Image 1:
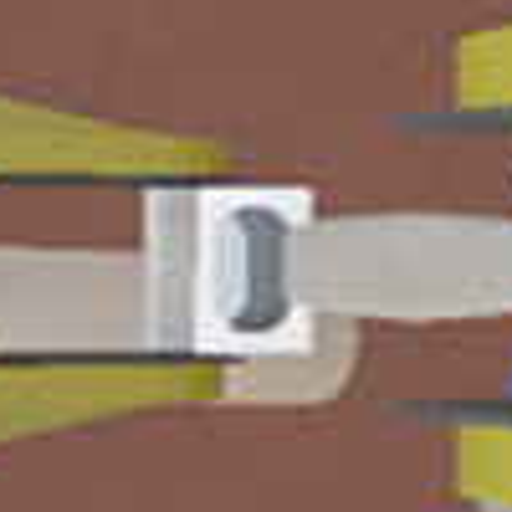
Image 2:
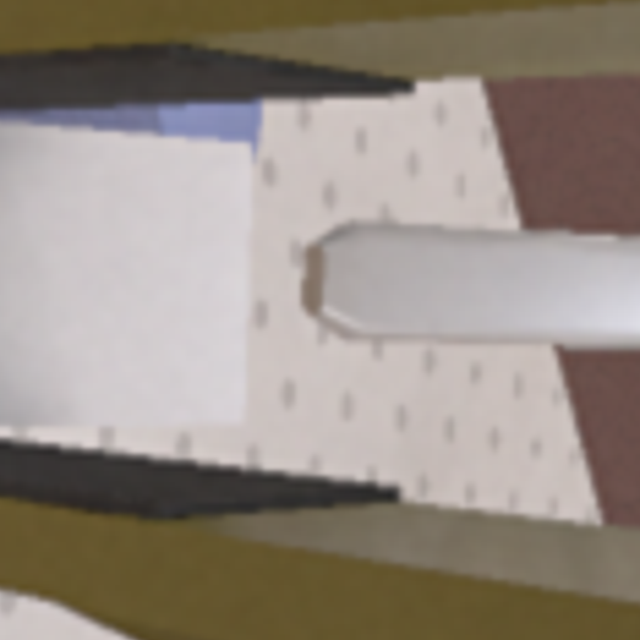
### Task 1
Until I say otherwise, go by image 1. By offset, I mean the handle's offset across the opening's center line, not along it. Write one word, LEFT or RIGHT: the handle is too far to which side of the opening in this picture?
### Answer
RIGHT
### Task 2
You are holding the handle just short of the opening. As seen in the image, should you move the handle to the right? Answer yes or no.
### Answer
No
